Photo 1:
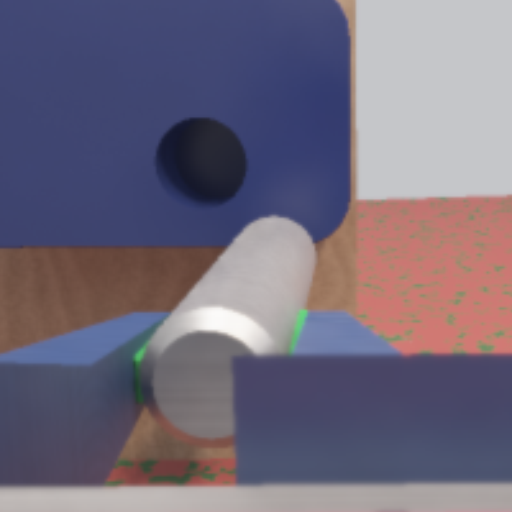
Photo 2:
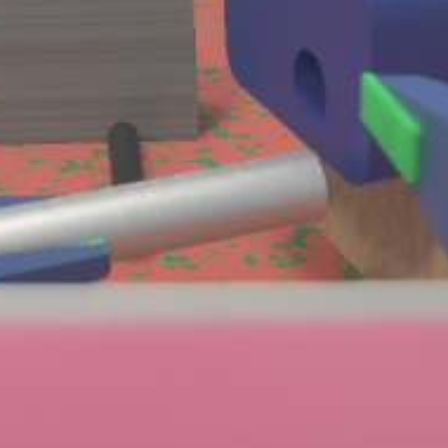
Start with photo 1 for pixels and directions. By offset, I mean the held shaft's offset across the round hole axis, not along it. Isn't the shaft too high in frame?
No
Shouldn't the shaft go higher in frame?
Yes
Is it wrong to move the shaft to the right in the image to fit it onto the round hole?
Yes
